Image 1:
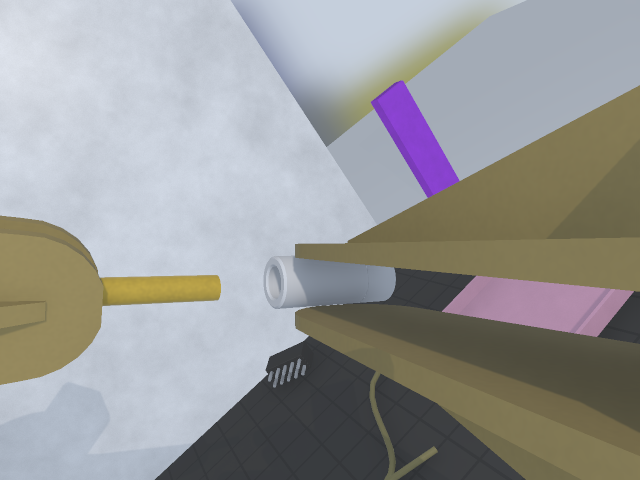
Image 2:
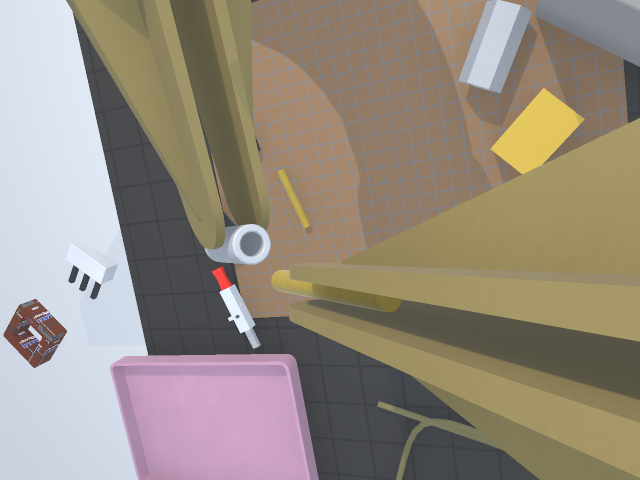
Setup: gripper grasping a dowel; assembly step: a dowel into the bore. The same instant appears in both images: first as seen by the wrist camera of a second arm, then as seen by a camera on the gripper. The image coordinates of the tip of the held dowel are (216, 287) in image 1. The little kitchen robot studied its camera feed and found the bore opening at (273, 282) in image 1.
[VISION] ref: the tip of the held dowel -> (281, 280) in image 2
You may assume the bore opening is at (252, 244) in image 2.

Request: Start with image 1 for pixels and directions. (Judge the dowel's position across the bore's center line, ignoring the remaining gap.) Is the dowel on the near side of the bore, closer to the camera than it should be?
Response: No
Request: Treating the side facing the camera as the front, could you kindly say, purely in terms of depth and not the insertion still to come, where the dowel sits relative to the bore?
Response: Behind it
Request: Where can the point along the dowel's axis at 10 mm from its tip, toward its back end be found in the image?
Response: (161, 289)
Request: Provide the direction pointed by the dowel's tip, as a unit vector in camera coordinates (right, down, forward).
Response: [0.86, 0.01, 0.51]
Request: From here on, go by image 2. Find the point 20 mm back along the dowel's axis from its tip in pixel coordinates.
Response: (323, 286)
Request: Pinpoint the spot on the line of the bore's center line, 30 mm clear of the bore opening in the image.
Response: (312, 243)
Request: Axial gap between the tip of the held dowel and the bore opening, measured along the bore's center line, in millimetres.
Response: 7 mm
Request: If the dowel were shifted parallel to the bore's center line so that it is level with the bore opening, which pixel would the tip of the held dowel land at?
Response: (268, 278)
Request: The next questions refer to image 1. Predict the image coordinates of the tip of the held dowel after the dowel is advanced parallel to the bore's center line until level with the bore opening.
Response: (253, 285)
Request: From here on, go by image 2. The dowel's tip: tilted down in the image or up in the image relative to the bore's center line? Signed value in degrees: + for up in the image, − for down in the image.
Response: 0
